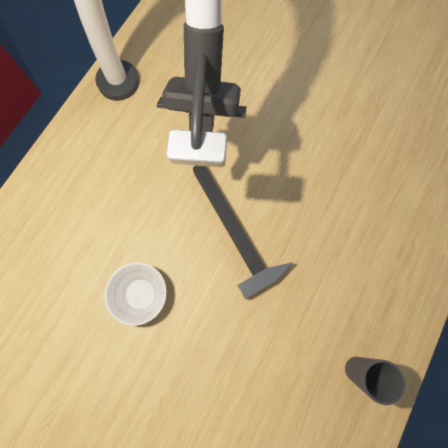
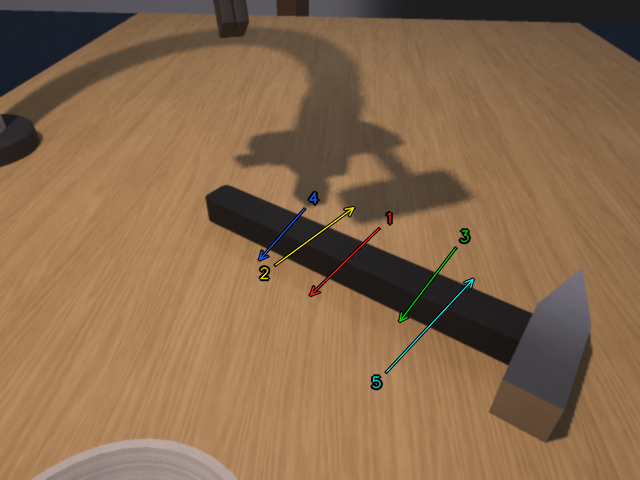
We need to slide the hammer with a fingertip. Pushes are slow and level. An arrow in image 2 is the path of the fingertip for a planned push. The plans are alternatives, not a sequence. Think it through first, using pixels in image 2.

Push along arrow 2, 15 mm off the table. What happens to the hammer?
Center of mass: [515, 337]
Path: [275, 265] to [353, 207]
Looking along the push, its line passes 145 mm left of the center of mass.
Pushing on the left turns it clockwise.
Answer: It slides, and turns clockwise by about 25° (seen from above).

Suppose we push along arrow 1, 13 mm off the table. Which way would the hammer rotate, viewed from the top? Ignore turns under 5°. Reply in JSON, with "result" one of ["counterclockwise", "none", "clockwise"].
Center of mass: [515, 337]
Path: [379, 228] to [310, 294]
Looking along the push, its line passes 113 mm right of the center of mass.
Pushing on the right turns it counterclockwise.
Answer: {"result": "counterclockwise"}

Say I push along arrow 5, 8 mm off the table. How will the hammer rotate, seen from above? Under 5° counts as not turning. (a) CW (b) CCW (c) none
Center of mass: [515, 337]
Path: [386, 372] to [473, 279]
Looking along the push, its line passes 42 mm left of the center of mass.
Pushing on the left turns it clockwise.
Answer: a
